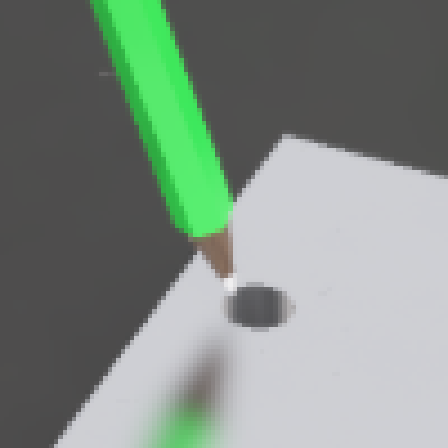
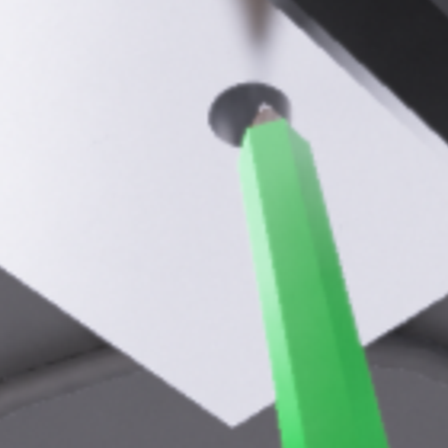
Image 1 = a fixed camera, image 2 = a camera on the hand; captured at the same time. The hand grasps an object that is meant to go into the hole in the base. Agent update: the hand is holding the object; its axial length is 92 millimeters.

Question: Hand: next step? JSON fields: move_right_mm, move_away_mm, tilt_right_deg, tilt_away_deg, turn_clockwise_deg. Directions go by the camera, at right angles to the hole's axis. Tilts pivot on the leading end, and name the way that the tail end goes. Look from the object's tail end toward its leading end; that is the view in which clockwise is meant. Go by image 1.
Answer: {"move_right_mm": 3.2, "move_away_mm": 0.3, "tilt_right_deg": 17, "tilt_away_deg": 9, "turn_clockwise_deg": 0}
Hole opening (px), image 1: x=257, y=306
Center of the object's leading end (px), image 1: x=232, y=291
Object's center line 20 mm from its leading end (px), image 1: x=189, y=174
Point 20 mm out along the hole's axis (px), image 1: x=266, y=171
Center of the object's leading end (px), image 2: x=264, y=107
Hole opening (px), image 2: x=250, y=115
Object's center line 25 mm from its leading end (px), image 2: x=283, y=200
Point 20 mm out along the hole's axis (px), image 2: x=262, y=245
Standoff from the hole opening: 2 mm
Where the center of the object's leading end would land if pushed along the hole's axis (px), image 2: x=262, y=93
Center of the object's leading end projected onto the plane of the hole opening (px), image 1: x=231, y=306
